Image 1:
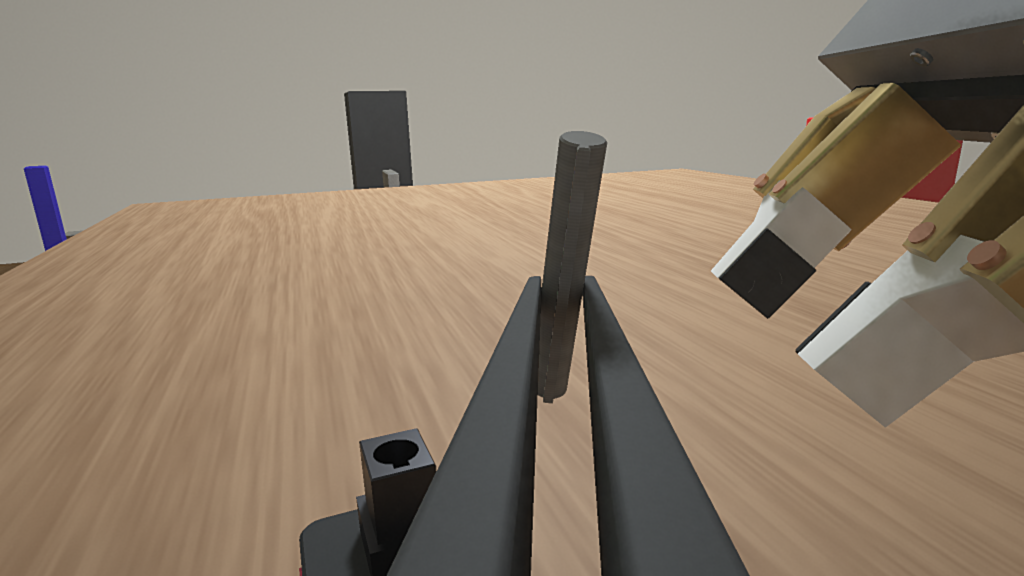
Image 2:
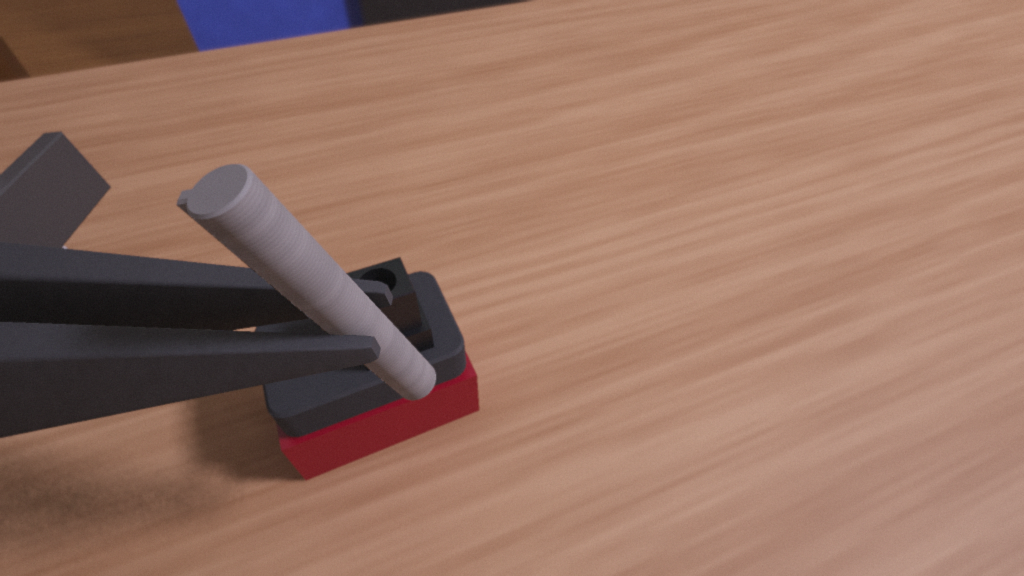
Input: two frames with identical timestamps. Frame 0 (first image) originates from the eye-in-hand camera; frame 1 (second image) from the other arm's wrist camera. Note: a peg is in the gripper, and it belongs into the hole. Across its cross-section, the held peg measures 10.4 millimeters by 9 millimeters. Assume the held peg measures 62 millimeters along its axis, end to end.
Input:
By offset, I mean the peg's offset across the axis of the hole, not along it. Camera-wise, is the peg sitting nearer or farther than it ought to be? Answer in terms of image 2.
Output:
nearer
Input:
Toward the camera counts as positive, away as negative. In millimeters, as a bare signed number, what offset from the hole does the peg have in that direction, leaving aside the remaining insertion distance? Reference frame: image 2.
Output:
38
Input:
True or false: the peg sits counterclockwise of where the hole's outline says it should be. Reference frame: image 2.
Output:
False.
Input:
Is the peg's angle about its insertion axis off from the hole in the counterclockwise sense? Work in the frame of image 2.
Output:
No.
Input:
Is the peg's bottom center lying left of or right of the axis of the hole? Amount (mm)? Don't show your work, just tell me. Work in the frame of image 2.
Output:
right, 3 mm
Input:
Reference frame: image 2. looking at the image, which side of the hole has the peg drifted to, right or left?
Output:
right
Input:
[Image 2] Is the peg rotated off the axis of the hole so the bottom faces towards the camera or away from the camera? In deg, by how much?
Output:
0 deg
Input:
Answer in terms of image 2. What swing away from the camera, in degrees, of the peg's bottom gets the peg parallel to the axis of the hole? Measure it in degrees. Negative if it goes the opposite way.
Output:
0
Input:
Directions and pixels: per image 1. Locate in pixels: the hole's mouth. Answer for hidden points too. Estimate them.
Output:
[396, 451]
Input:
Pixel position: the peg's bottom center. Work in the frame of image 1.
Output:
[548, 387]
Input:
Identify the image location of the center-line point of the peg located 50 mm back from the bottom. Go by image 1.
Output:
[575, 197]
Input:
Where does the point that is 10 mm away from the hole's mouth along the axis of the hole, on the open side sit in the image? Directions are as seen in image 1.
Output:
[392, 411]
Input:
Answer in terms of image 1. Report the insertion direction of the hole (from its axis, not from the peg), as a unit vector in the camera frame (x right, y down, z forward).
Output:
[0.02, 0.96, 0.29]
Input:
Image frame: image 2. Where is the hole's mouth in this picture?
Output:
[377, 282]
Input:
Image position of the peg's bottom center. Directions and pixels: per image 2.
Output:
[417, 381]
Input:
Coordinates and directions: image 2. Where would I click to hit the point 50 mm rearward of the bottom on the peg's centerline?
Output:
[277, 246]
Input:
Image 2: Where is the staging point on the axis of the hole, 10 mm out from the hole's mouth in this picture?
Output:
[370, 257]
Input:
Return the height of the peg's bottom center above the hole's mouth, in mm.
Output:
8 mm
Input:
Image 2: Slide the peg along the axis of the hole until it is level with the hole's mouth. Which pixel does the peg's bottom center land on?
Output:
[421, 398]
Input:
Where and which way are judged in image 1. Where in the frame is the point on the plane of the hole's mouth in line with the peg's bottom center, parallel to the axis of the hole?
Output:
[548, 416]
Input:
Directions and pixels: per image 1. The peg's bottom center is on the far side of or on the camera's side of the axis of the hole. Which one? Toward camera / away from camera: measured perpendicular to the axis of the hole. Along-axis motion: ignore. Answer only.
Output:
far side
